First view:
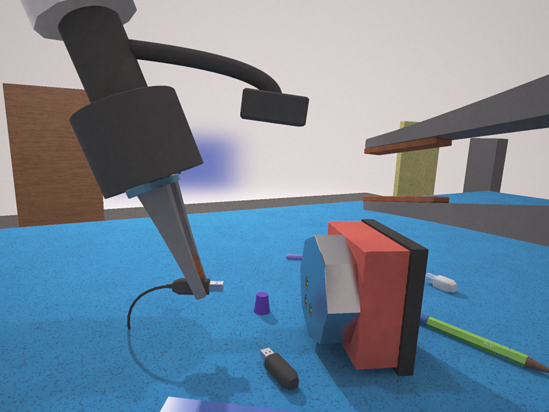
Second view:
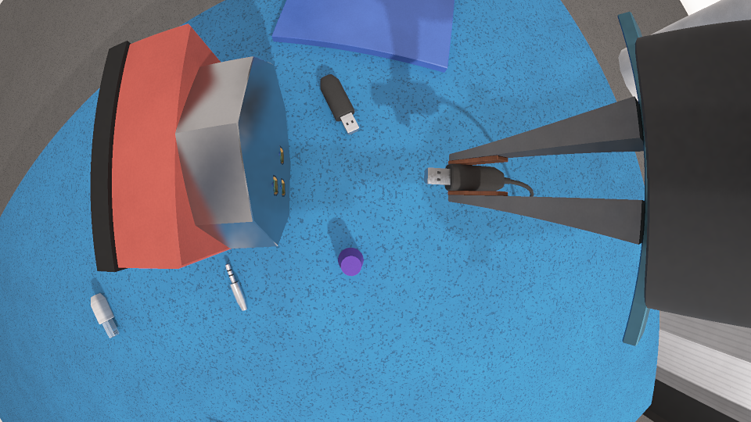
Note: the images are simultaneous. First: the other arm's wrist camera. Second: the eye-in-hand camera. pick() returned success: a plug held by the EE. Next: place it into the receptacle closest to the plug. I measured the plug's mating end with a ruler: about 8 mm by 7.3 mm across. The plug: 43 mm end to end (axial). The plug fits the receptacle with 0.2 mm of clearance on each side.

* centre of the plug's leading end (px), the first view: (223, 286)
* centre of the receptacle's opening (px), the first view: (306, 283)
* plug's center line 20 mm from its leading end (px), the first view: (200, 286)
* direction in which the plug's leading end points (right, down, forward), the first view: [1.00, 0.02, 0.05]
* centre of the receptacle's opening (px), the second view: (275, 185)
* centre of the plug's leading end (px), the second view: (425, 176)
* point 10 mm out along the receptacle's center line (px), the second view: (295, 184)
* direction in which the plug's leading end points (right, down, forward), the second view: [-0.99, -0.02, -0.10]
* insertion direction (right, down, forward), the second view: [-0.99, 0.07, -0.10]
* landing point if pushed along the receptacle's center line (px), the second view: (276, 185)
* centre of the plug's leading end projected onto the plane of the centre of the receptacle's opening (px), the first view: (306, 284)
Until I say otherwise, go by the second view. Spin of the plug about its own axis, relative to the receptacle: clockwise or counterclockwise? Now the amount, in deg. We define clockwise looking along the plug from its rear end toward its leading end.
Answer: Hard to tell from this view: probably between 7° clockwise and 21° counterclockwise. A closer look or another angle would help.
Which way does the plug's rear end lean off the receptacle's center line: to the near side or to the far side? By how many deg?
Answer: 1° to the near side
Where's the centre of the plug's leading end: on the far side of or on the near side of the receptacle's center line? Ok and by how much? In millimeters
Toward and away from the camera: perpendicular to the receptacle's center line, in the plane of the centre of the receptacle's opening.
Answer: 0.7 mm to the far side
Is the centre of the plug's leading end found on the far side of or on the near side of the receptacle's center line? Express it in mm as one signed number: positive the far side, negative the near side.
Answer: 0.7
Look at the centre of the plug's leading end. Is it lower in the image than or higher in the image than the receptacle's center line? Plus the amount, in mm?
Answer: 0.1 mm lower
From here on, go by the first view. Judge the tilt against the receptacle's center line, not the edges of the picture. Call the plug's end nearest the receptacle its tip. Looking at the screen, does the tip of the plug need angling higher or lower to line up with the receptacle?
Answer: Higher
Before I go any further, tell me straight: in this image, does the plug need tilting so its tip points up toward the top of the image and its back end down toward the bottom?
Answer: Yes
